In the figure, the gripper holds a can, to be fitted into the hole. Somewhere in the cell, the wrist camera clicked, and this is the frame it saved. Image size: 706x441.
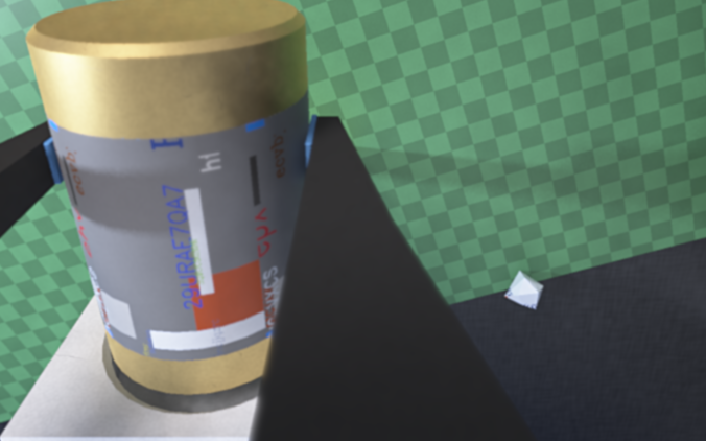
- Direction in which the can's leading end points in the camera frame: [0.00, 0.91, 0.42]
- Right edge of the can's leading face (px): [307, 291]
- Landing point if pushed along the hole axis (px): [218, 316]
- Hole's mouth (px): [219, 317]
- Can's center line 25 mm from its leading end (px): [208, 246]
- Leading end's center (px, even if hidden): [218, 313]
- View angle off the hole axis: 48 degrees
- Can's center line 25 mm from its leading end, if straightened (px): [208, 246]

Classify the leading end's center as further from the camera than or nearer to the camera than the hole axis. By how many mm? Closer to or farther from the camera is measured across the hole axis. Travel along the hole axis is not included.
Further, 0.3 mm
